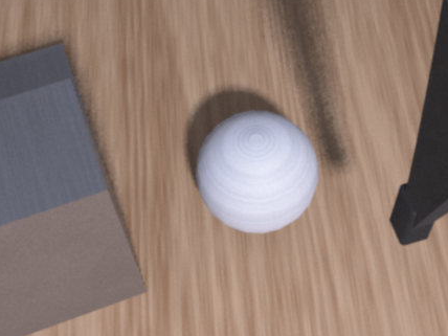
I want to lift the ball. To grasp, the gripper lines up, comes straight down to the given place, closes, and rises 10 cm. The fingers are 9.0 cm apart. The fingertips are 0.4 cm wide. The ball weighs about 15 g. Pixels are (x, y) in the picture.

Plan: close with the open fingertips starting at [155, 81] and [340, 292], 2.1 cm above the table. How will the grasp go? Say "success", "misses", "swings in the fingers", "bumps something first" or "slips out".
success
